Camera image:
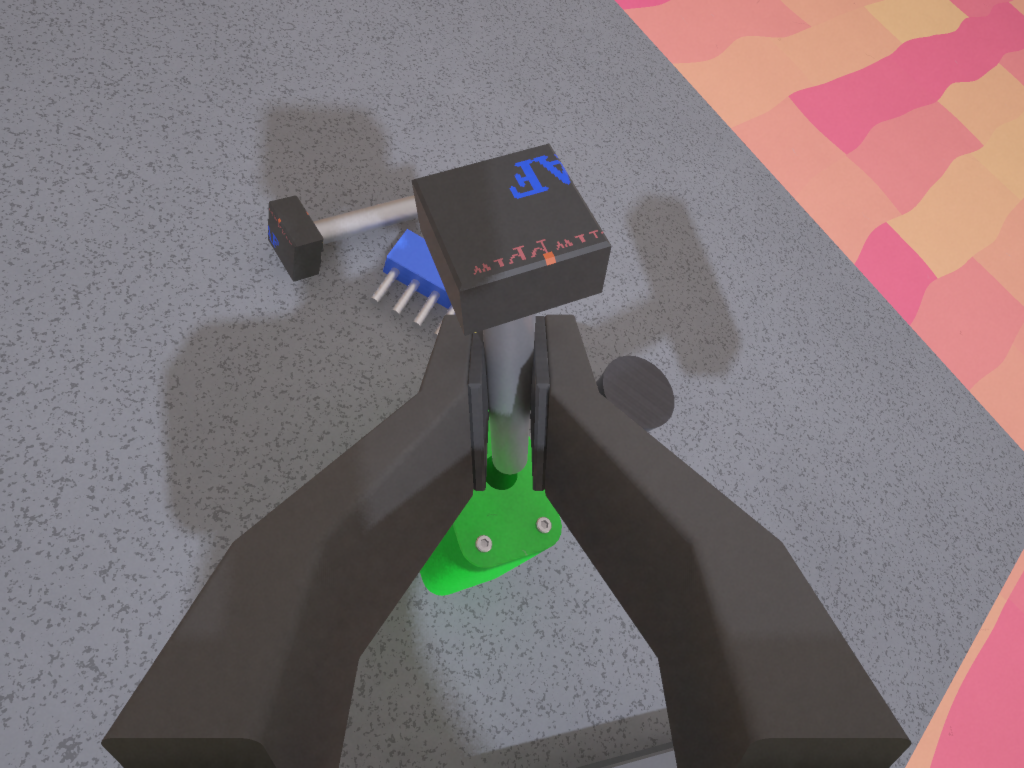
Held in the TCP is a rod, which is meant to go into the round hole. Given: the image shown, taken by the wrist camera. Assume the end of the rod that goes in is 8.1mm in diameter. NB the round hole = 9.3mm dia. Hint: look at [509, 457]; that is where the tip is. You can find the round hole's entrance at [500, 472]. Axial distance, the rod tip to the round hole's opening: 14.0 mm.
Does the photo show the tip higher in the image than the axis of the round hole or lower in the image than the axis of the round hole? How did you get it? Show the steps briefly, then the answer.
Tip at [509, 457], round hole at [500, 472]
Gap along the axis ≈ 14.0 mm
Pushed straight in, it lands at [490, 477]
Its miss has a component of 6.2 px toward the bottom of the picture
Scale that way ≈ 3.83 px/mm
Offset = 6.2 / 3.83 = 1.6 mm
Final answer: lower
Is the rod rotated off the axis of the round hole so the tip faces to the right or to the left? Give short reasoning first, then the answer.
Tip at [509, 457]
50 mm back along its center line: [508, 335]
If it were straight, that would be at [613, 350]
The difference has a component of 99.1 px to the left
At about 5.87 px/mm, that's 99.1 / 5.87 = 16.9 mm
Its rear end leans asin(16.9 / 50) = 20° that way, so its tip points to the right
Final answer: right
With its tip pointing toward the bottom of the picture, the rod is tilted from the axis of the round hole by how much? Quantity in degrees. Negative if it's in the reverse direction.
1
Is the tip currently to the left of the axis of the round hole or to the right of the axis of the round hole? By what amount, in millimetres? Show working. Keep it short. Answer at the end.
Tip at [509, 457], round hole at [500, 472]
Gap along the axis ≈ 14.0 mm
Pushed straight in, it lands at [490, 477]
Its miss has a component of 9.1 px to the left
Scale that way ≈ 3.85 px/mm
Offset = 9.1 / 3.85 = 2.4 mm
Final answer: left, 2.4 mm
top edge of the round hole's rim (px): [500, 454]
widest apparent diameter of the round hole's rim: 37 px
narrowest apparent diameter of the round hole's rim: 33 px
